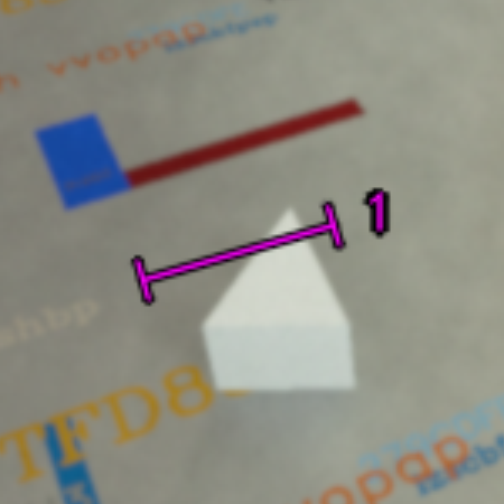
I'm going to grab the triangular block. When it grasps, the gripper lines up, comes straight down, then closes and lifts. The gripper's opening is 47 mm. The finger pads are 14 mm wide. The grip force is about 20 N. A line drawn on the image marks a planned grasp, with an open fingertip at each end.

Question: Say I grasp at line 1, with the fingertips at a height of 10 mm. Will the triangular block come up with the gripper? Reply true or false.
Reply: true
